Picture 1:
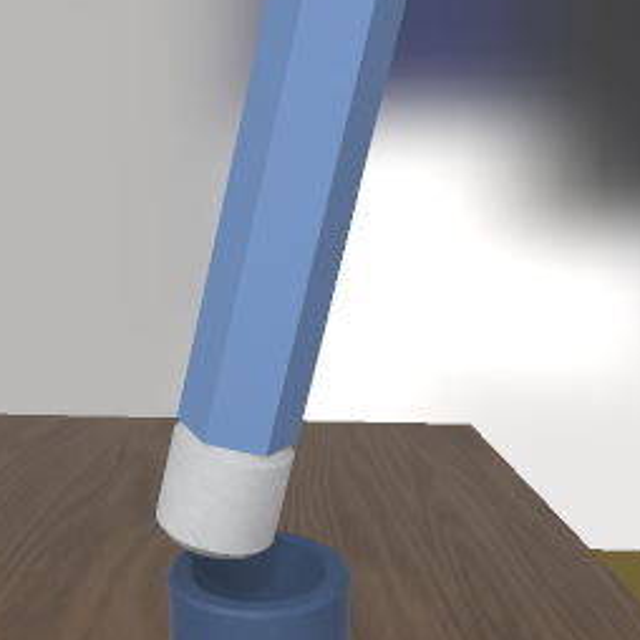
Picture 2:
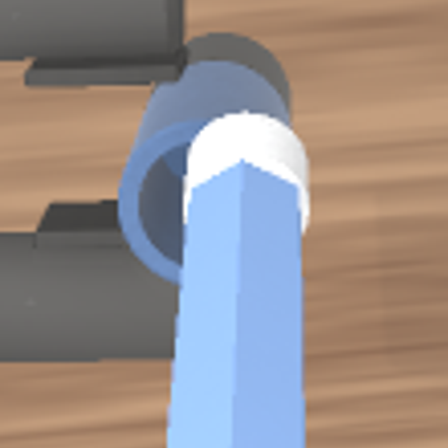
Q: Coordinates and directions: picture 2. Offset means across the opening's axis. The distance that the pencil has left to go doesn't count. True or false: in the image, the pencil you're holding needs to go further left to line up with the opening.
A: True
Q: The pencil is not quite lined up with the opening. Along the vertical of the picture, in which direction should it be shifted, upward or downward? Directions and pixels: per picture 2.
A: Downward
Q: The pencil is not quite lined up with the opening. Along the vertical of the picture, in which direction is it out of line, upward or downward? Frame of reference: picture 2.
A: Upward
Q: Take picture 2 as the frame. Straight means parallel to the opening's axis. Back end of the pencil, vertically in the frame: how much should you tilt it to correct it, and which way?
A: 13.8°, up
